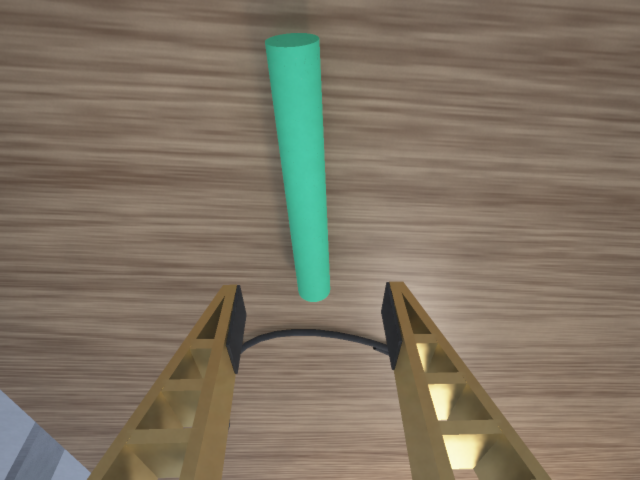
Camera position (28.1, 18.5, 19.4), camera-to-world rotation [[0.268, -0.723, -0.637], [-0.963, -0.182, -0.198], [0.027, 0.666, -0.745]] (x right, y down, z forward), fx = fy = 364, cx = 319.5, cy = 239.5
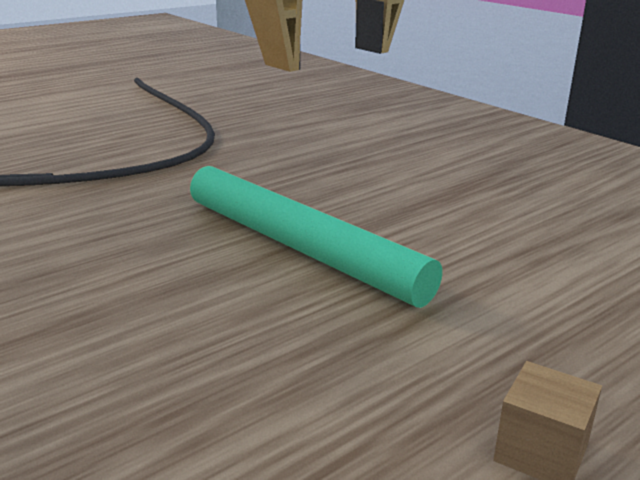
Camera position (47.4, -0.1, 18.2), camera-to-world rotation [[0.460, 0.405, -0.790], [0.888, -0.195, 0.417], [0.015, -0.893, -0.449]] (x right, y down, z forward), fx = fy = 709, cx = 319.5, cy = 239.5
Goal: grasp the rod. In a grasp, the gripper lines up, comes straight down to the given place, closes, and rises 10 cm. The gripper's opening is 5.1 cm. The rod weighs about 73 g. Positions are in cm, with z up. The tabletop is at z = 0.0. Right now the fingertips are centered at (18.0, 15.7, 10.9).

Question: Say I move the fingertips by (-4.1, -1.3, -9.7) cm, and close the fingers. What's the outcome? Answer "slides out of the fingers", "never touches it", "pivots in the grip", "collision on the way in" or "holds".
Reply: holds

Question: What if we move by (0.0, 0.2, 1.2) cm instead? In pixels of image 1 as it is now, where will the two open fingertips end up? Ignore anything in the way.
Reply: (233, 326) and (383, 322)

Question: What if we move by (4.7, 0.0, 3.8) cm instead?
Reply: (250, 304) and (497, 299)

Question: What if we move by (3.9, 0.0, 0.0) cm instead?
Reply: (261, 219) and (432, 216)

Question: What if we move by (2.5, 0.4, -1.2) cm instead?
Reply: (245, 226) and (394, 224)

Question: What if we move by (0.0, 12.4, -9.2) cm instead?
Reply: (10, 111) and (117, 110)

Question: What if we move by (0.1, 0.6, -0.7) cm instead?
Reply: (229, 281) and (365, 278)

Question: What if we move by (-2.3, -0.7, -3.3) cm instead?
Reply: (261, 276) and (368, 274)

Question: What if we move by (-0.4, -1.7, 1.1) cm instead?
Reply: (285, 339) and (427, 335)
